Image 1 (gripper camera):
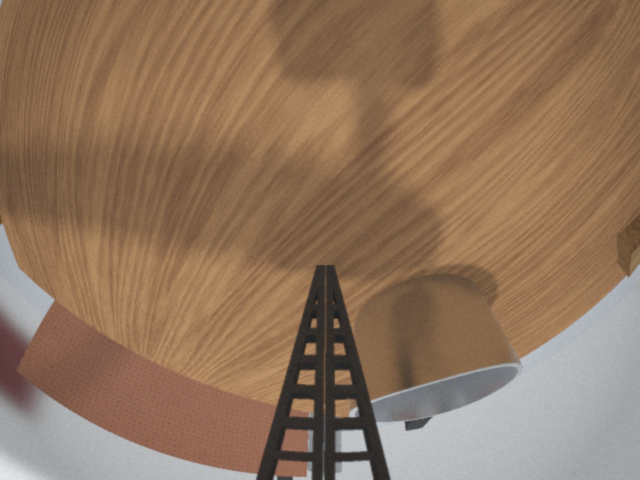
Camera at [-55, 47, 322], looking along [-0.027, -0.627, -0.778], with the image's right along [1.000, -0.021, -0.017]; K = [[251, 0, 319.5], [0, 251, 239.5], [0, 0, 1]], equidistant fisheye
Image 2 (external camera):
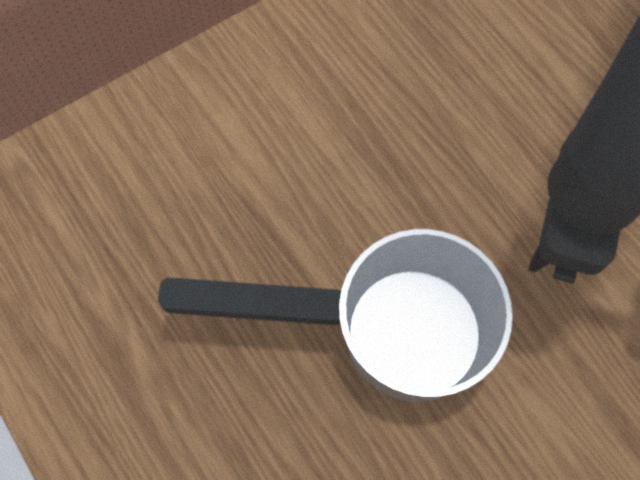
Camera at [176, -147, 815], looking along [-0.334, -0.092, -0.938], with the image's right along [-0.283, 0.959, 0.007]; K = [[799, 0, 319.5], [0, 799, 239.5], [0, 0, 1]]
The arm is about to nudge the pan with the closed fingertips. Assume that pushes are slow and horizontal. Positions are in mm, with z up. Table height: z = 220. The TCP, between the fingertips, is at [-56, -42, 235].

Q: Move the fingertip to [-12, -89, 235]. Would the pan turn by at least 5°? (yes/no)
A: no

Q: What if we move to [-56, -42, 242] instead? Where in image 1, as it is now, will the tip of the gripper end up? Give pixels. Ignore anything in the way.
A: [325, 279]
